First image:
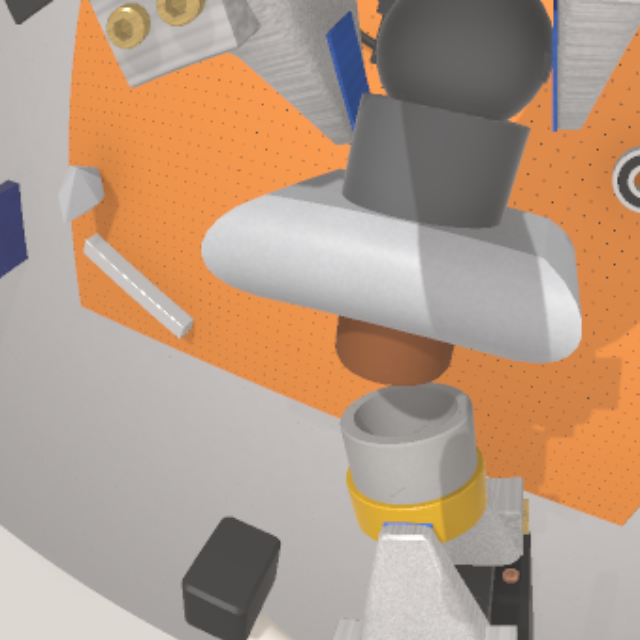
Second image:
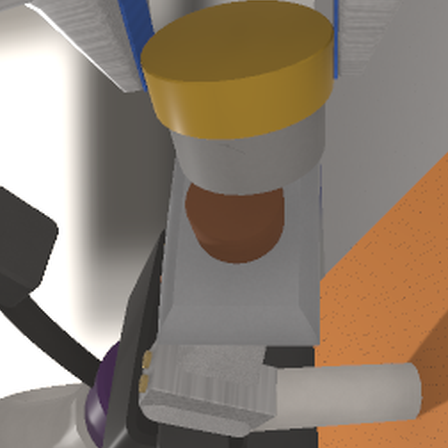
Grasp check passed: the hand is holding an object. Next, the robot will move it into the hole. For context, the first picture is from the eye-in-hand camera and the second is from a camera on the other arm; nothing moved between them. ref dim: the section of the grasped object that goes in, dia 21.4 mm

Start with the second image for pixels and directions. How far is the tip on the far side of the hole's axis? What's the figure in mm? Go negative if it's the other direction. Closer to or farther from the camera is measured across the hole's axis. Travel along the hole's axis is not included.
2.0
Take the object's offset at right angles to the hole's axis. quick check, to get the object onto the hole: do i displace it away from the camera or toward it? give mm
toward the camera, 2.0 mm
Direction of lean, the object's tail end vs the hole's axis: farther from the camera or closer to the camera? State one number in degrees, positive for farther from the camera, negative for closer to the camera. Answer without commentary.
17.7
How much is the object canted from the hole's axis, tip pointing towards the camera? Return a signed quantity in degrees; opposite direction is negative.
17.7
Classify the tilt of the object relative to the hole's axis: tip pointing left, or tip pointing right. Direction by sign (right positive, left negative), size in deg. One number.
0.7
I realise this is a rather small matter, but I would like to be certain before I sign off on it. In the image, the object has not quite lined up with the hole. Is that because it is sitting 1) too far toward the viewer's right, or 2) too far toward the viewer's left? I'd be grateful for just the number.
2
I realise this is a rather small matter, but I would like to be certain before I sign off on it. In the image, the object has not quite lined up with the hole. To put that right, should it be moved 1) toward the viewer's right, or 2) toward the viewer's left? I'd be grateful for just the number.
1
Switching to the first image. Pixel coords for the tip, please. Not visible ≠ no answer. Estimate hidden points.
(392, 355)
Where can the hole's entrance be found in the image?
(405, 409)
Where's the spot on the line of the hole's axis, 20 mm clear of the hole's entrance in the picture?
(393, 315)
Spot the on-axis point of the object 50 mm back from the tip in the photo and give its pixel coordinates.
(457, 73)
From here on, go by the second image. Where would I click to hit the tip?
(233, 196)
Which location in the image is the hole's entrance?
(251, 146)
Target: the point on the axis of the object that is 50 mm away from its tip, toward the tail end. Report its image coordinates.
(250, 273)
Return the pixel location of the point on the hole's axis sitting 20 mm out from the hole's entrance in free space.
(262, 216)
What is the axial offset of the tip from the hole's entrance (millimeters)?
14.2 mm
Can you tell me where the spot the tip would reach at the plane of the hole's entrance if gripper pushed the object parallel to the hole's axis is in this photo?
(222, 145)
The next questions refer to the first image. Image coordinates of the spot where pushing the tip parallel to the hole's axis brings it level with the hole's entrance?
(402, 423)
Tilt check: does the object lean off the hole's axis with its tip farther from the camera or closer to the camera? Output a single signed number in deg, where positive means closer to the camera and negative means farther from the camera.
-9.9
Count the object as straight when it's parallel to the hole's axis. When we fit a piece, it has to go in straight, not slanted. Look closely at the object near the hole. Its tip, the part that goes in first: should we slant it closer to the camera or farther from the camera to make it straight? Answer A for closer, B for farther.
A
